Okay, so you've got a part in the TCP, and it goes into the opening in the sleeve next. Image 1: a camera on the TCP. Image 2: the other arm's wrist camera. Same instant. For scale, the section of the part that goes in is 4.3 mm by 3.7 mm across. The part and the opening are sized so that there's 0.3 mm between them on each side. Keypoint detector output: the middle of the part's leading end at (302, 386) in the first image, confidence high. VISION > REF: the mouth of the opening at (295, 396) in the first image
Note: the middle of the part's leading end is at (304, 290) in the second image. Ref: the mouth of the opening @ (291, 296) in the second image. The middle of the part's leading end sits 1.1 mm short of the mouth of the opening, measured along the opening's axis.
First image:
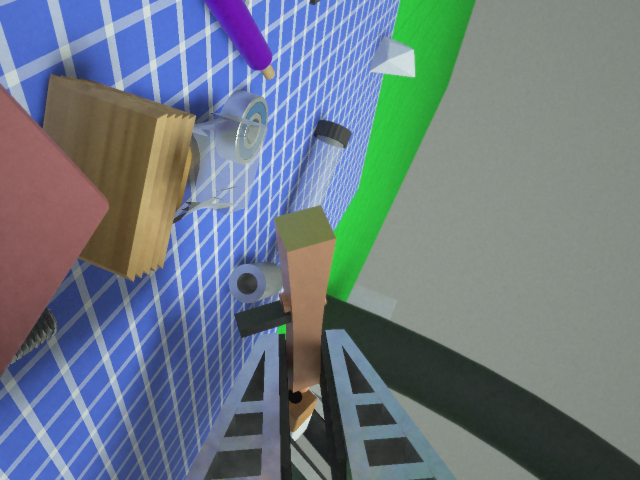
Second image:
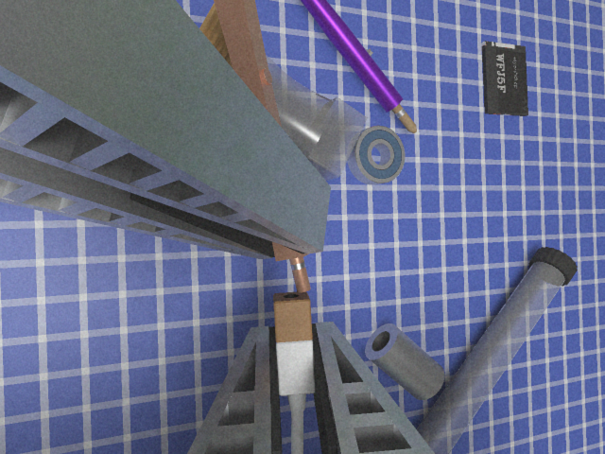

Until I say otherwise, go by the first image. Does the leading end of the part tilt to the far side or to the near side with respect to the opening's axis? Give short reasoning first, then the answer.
Leading end at (302, 386)
50 mm back along its center line: (303, 310)
If it were straight, that would be at (333, 287)
The difference has a component of 28.9 px to the near side
At about 3.84 px/mm, that's 28.9 / 3.84 = 7.5 mm
Its rear end leans asin(7.5 / 50) = 9° that way, so its leading end points to the far side
Final answer: Far side
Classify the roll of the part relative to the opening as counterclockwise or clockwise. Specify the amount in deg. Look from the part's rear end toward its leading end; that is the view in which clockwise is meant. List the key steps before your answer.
Across its leading end, its midline runs from (296, 388) to (308, 384)
Matched to the opening, that would run from (298, 391) to (306, 381)
So it's rolled about 29° clockwise
Final answer: 29° clockwise
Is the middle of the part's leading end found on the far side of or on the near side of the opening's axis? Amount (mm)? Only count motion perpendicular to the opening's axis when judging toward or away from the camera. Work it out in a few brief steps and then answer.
The first image: leading end at (302, 386), opening at (295, 396)
The second image: leading end at (304, 290), opening at (291, 296)
Let g be the gap along the axis, d the offset away from the first image's camera, and s the offset to the right in the first image
s ≈ 1.2 mm
In the first image it looks 3.4 mm out along the axis: 0.41 g + 0.91 d - 0.01 s = 3.4
In the second image it looks 1.2 mm out along the axis: 0.98 g + 0.1 d - 0.2 s = 1.2
Solving: g = 1.1 mm, d = 3.2 mm
Final answer: 3.2 mm to the far side
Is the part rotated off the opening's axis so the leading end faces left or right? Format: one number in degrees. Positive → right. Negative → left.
5
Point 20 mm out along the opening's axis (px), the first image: (304, 364)
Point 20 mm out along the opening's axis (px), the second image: (286, 218)
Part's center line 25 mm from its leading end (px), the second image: (281, 196)
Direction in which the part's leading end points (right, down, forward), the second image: [0.23, 0.97, 0.07]
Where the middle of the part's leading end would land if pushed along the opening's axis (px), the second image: (304, 294)
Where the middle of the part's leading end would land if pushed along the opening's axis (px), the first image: (302, 388)
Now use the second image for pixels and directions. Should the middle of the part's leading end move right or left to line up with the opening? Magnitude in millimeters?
3.4 mm left
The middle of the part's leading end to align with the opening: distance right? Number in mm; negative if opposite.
-3.4
